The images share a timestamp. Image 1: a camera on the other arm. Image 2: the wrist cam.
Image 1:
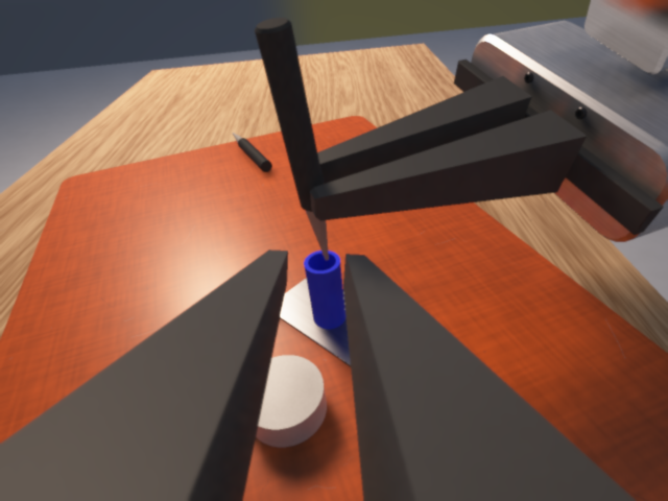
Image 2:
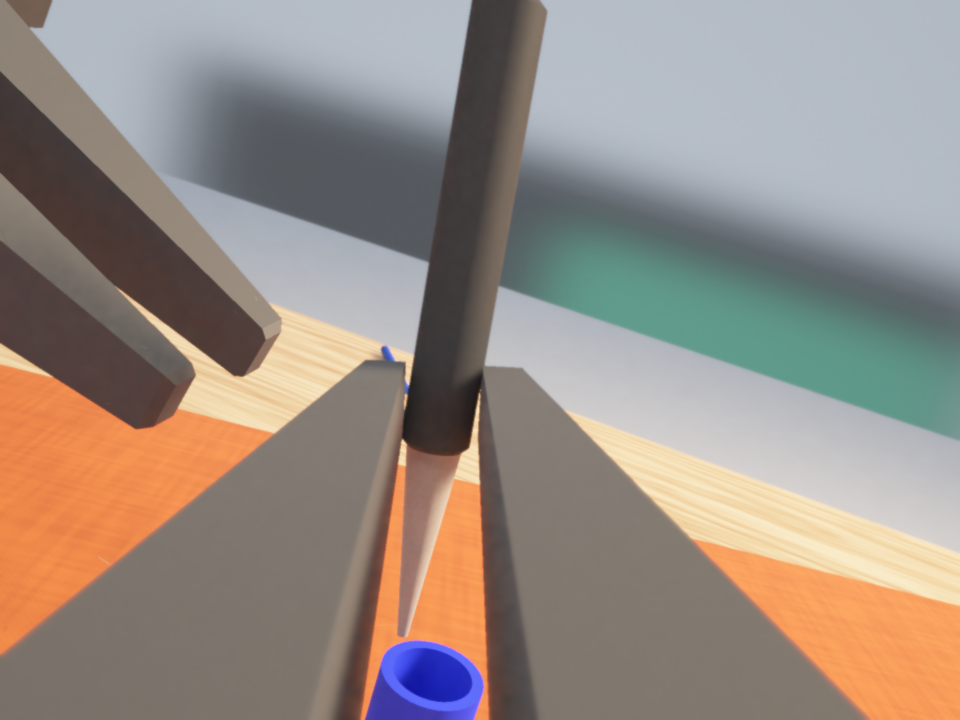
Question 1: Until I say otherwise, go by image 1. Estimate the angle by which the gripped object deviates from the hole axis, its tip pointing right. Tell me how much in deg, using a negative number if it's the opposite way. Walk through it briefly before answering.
Tip at (326, 258)
50 mm back along its center line: (307, 175)
If it were straight, that would be at (315, 166)
The difference has a component of 8.9 px left
At about 2.41 px/mm, that's 8.9 / 2.41 = 3.7 mm
Its tail end leans asin(3.7 / 50) = 4° that way, so its tip points right
Answer: 4

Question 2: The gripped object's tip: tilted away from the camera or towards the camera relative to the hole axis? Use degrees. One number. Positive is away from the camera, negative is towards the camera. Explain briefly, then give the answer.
Tip at (326, 258)
50 mm back along its center line: (307, 175)
If it were straight, that would be at (315, 166)
The difference has a component of 6.5 px towards the camera
At about 1.09 px/mm, that's 6.5 / 1.09 = 6.0 mm
Its tail end leans asin(6.0 / 50) = 7° that way, so its tip points away from the camera
Answer: 7

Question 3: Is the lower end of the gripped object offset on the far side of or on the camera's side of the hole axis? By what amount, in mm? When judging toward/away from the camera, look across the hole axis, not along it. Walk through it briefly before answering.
Image 1: tip at (326, 258), hole at (322, 261)
Image 2: tip at (402, 634), hole at (432, 673)
Let g be the gap along the axis, d the offset away from image 1's camera, and s the offset to the right in image 1
s ≈ 2.6 mm
In image 1 it looks 1.0 mm out along the axis: 0.78 g + 0.63 d = 1.0
In image 2 it looks -7.1 mm across the axis (right is positive): 0.99 d - 0.1 s = -7.1
Solving: g = 6.9 mm, d = -6.9 mm
Answer: Camera's side, 6.9 mm

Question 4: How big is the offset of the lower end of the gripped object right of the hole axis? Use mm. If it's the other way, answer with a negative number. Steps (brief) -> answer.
Tip at (326, 258), hole at (322, 261)
Gap along the axis ≈ 6.9 mm
Pushed straight in, it lands at (328, 269)
Its miss has a component of 5.1 px right
Scale that way ≈ 1.96 px/mm
Offset = 5.1 / 1.96 = 2.6 mm
Answer: 2.6
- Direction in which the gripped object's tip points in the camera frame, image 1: [0.15, 0.70, 0.70]
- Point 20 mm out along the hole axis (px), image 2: (462, 577)
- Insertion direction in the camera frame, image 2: [-0.27, 0.93, 0.26]
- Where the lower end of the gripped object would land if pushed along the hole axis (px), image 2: (392, 667)
